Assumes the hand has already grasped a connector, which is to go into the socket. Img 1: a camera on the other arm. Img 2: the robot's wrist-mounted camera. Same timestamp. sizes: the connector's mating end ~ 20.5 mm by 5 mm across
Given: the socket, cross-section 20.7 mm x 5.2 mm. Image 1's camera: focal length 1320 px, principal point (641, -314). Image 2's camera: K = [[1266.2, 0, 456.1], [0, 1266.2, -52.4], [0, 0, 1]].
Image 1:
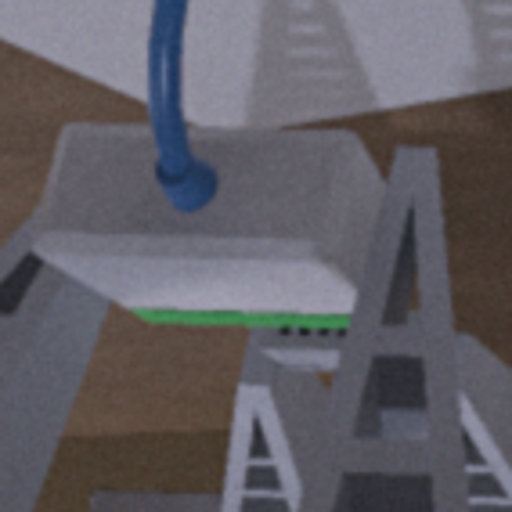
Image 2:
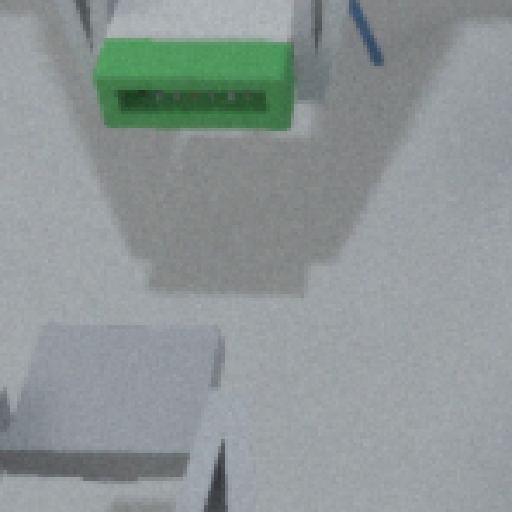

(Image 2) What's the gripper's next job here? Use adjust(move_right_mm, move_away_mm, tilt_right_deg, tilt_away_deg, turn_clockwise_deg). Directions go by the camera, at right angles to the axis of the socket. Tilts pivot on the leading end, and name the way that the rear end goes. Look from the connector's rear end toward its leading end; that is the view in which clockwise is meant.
adjust(0.0, 0.0, 0, 0, 0)
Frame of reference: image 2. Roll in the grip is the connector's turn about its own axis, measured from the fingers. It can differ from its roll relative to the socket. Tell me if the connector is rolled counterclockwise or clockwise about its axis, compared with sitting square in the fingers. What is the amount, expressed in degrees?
0.0°
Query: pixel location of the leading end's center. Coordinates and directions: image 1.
(343, 330)
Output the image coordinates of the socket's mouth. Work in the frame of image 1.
(280, 270)
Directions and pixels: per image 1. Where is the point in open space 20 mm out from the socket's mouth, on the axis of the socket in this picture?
(317, 306)
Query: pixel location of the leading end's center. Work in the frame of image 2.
(135, 336)
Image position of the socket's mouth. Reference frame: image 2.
(192, 104)
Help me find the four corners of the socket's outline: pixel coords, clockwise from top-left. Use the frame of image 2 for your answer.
(114, 90), (265, 92), (269, 118), (121, 116)
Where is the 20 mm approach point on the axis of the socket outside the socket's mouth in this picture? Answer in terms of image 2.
(164, 220)
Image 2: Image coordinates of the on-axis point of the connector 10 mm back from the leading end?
(115, 416)
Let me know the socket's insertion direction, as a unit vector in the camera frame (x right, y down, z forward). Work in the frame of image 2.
[0.02, -0.63, 0.77]
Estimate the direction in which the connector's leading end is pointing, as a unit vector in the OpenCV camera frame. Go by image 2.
[0.02, -0.64, 0.77]
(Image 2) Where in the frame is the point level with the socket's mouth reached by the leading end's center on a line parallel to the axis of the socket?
(192, 104)
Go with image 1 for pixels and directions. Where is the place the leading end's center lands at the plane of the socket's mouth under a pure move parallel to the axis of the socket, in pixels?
(280, 270)
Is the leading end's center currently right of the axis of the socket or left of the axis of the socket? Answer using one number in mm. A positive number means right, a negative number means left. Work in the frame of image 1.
0.0
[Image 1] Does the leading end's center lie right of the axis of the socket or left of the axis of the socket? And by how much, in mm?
0.0 mm
